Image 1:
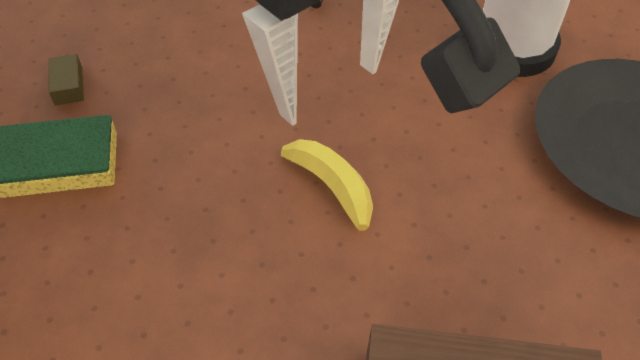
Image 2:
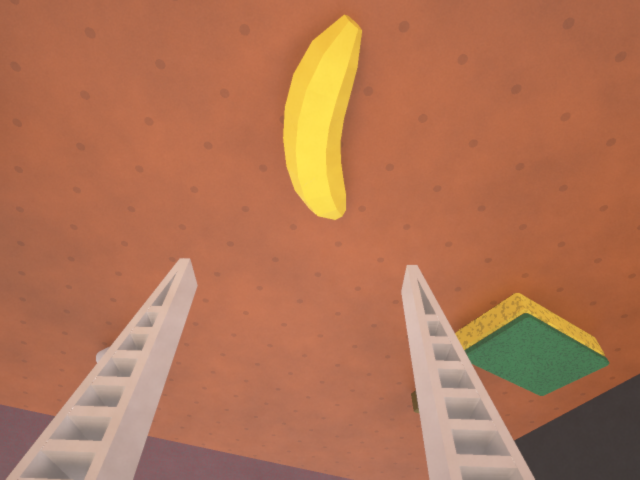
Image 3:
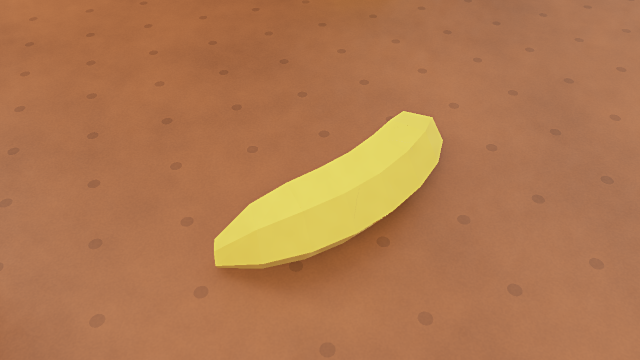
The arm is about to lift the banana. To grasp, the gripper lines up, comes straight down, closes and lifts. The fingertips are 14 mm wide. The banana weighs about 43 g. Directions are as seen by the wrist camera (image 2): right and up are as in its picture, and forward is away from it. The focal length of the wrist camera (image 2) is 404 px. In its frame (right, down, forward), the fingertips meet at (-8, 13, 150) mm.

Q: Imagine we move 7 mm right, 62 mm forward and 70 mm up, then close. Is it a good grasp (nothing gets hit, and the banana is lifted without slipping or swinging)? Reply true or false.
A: true

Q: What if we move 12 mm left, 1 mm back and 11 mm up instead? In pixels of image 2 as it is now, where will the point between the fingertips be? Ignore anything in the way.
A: (266, 245)

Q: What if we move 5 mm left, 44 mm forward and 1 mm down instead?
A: (293, 269)
